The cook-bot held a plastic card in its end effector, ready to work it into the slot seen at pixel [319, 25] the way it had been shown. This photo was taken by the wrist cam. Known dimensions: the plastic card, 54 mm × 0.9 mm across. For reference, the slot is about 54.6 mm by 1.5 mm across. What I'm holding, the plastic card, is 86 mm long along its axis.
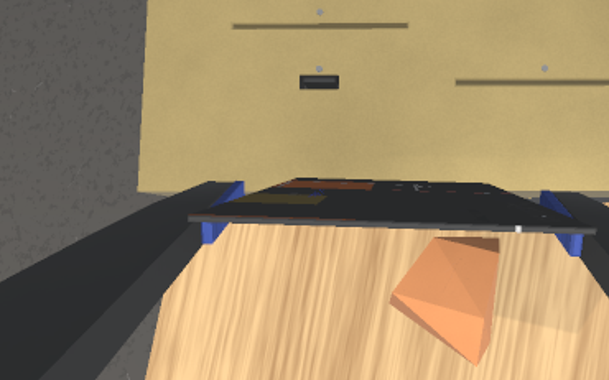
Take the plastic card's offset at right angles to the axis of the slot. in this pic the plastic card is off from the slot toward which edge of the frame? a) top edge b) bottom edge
b
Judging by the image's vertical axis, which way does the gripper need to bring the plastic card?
Up
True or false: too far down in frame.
True
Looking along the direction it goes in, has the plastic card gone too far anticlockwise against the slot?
No
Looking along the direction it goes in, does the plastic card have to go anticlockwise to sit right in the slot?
Yes
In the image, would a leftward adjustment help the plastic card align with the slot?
Yes
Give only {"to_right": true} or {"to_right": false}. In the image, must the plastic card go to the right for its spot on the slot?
{"to_right": false}
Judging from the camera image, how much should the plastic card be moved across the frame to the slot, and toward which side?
22 mm toward the left
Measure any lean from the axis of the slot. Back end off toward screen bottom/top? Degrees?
Toward screen bottom, 9°
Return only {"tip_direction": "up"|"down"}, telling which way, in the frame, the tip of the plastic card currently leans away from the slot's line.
{"tip_direction": "up"}
